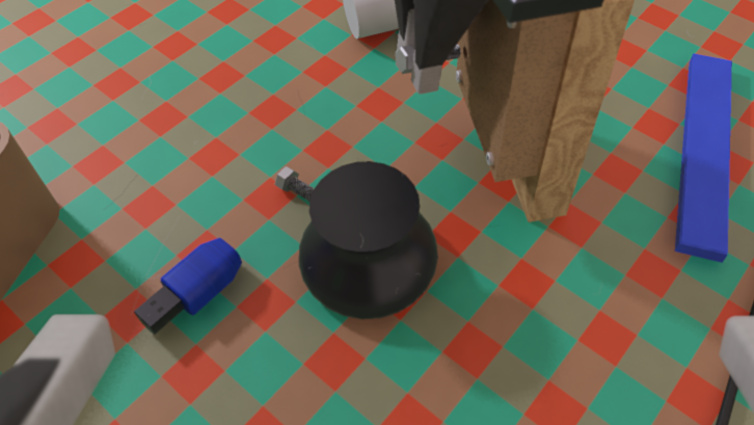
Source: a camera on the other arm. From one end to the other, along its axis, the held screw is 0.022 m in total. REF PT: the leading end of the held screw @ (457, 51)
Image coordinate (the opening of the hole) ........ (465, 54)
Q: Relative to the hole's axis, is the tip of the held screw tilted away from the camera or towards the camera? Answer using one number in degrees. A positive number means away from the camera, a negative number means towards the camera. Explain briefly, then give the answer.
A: If it were straight, the held screw would be seen about 77° from end-on
It's seen about 57° from end-on
Its rear end leans 77 - 57 = 20° towards the camera, so its tip points away from the camera
Final answer: 20
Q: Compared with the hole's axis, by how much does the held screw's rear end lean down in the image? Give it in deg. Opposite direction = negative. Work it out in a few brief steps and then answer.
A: Tip at (457, 51)
20 mm back along its center line: (405, 59)
If it were straight, that would be at (398, 59)
The difference has a component of 1.2 px down in the image
At about 3.1 px/mm, that's 1.2 / 3.1 = 0.4 mm
Its rear end leans asin(0.4 / 20) = 1° that way, so its tip points up in the image
Final answer: 1
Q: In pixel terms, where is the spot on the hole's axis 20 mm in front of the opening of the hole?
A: (407, 62)
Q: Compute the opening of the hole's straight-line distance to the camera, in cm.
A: 24.1 cm
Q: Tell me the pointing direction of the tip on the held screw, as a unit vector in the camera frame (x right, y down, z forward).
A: [0.86, -0.22, 0.45]
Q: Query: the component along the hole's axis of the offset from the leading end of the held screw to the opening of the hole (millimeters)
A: 2.7 mm
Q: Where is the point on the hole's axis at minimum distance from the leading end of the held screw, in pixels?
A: (457, 55)
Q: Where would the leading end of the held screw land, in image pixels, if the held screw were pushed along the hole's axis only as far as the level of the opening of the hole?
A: (464, 49)
